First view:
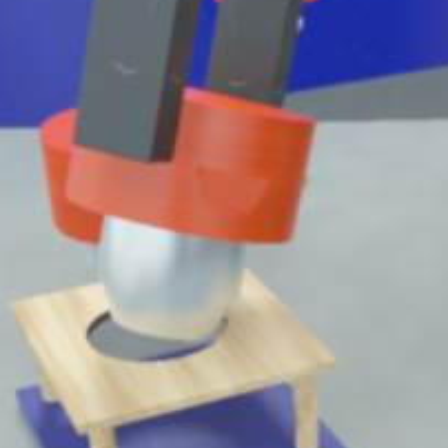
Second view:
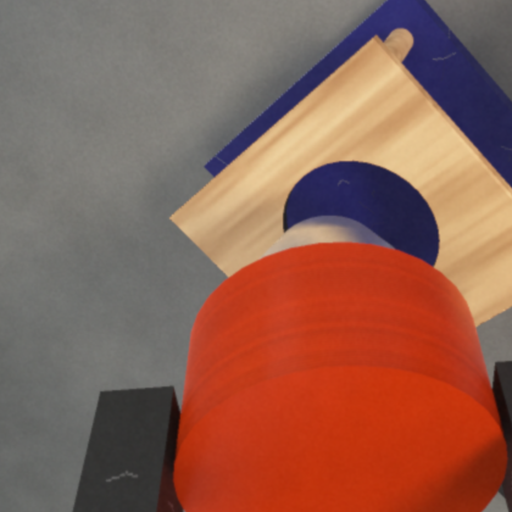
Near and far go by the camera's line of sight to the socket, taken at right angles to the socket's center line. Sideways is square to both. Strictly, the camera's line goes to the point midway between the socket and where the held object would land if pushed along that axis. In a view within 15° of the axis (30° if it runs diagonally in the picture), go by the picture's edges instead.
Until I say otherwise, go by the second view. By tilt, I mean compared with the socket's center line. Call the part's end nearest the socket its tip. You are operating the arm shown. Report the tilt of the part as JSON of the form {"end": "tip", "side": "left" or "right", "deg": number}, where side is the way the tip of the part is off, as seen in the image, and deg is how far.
{"end": "tip", "side": "left", "deg": 21}
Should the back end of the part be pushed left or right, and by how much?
Left, 21°
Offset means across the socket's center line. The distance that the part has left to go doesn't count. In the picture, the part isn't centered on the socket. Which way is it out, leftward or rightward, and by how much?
Leftward, 3.3 mm
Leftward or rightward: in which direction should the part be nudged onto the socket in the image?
Rightward
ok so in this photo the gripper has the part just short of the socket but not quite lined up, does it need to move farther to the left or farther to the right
farther to the right
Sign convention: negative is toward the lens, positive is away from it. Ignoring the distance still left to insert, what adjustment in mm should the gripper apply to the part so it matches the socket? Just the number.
-5.9
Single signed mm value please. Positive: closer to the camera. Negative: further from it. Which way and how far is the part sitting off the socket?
-5.9
